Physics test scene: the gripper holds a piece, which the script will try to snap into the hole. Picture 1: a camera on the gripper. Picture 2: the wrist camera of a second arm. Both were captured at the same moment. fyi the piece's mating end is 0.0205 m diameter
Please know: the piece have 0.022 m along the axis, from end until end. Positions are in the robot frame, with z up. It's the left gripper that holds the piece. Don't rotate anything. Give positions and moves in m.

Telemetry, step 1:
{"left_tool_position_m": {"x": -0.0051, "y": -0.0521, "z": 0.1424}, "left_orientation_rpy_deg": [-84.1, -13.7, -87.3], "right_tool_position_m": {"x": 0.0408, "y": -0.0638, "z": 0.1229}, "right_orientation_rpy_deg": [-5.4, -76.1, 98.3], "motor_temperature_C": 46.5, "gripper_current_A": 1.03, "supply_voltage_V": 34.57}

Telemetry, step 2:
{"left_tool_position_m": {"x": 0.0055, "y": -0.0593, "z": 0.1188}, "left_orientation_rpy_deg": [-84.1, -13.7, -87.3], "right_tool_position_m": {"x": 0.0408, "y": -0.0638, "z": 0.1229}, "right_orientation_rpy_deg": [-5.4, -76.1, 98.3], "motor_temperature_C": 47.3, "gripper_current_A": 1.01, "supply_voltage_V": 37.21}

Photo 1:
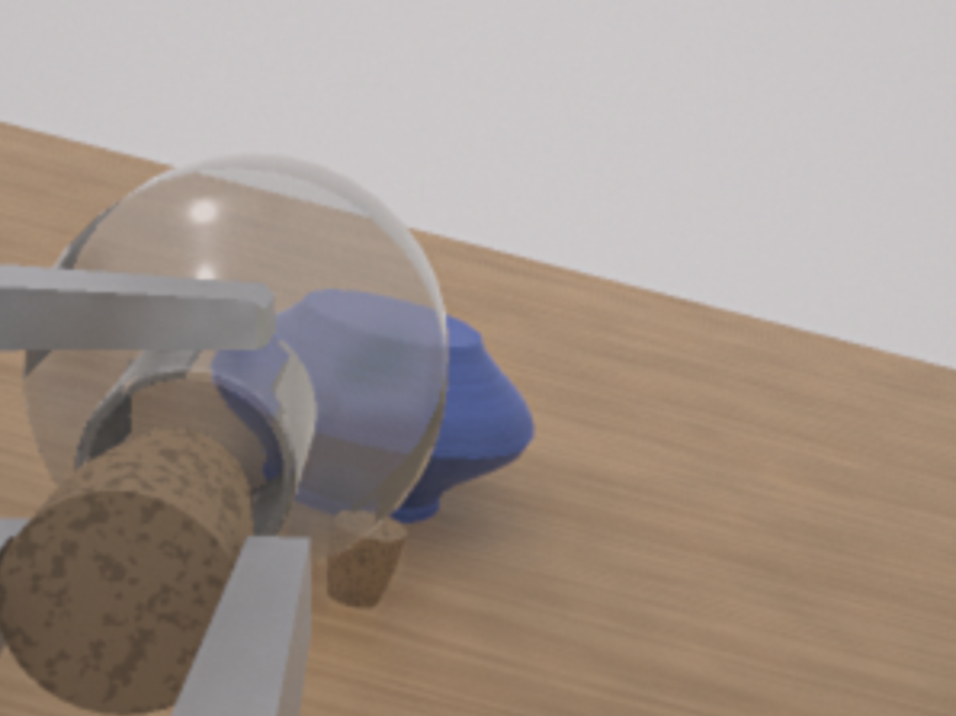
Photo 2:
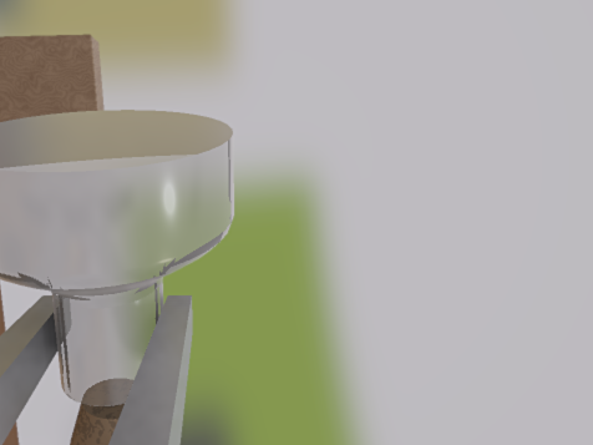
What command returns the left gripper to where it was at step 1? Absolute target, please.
{"x": -0.0051, "y": -0.0521, "z": 0.1424}
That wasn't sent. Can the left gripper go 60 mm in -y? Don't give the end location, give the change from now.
{"x": 0.0000, "y": -0.0600, "z": 0.0000}
